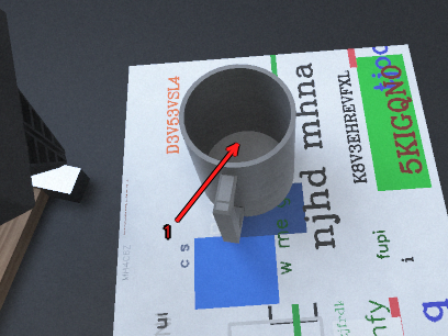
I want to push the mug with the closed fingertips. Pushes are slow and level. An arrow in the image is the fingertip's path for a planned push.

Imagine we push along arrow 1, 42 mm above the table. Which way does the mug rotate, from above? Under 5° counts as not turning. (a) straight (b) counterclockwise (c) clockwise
c
